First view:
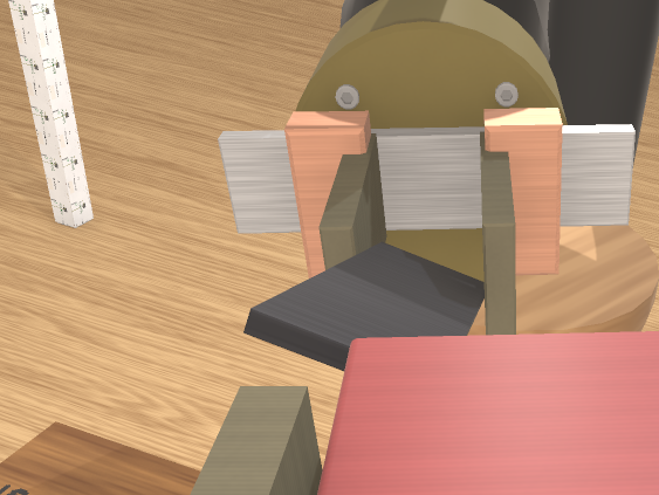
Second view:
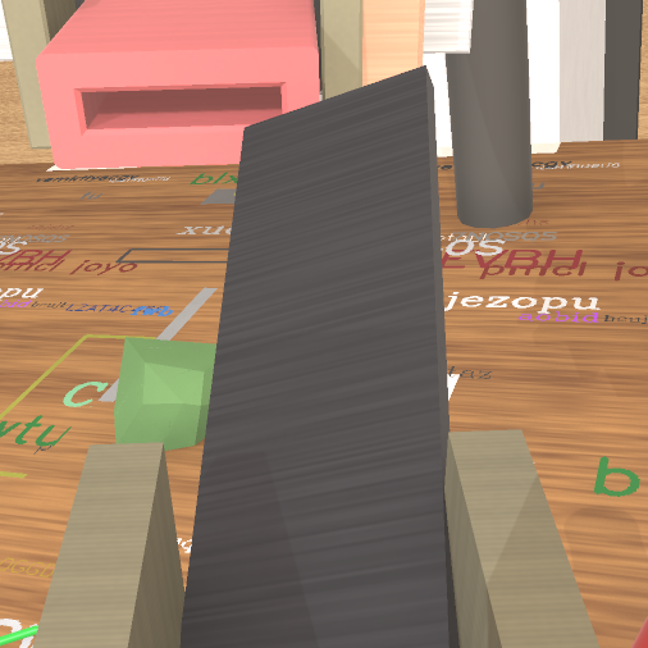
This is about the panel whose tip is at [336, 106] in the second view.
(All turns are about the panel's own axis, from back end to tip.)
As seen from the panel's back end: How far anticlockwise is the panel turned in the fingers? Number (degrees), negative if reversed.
22.5
